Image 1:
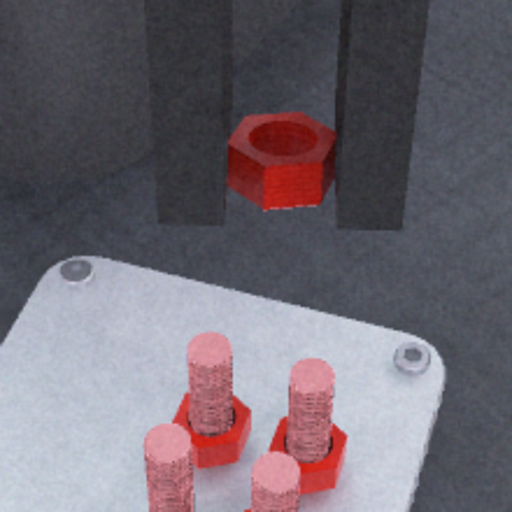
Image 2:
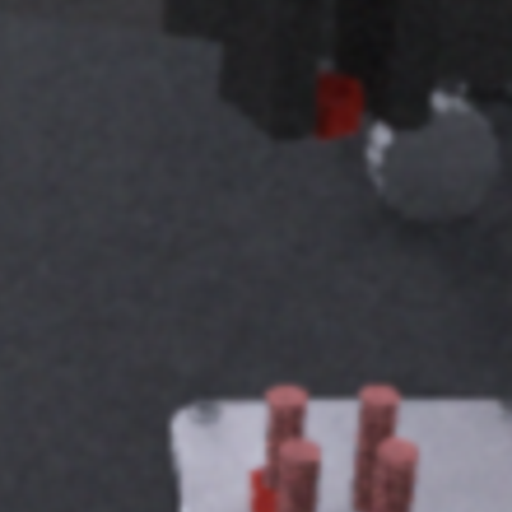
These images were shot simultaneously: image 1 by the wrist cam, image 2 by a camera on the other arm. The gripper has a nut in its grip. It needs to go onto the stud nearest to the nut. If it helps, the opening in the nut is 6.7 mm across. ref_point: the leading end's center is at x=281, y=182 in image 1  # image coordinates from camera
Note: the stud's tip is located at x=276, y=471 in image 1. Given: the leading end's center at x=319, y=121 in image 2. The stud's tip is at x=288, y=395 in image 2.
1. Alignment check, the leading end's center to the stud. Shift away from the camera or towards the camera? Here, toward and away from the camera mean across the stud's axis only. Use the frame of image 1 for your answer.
Towards

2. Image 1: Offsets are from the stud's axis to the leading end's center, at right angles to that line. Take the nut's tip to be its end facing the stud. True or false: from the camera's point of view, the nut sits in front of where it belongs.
False

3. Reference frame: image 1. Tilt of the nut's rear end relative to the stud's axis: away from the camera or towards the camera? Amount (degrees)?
Away, 12 degrees

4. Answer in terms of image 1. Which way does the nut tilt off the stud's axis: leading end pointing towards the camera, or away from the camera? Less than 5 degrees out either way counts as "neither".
Towards

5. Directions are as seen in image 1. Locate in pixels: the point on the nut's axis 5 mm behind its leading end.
x=283, y=139

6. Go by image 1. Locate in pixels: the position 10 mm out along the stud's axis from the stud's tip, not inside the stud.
x=277, y=421

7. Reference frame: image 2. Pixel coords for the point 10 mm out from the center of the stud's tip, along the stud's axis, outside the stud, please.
x=291, y=334

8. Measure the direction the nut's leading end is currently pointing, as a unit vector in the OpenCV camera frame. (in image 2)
[-0.09, 0.72, 0.68]

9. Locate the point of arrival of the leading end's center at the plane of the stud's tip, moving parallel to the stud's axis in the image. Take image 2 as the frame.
x=301, y=407

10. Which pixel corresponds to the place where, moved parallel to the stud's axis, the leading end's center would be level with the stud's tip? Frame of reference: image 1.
x=273, y=443

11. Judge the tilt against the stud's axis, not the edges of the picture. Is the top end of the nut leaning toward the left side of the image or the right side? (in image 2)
Right side
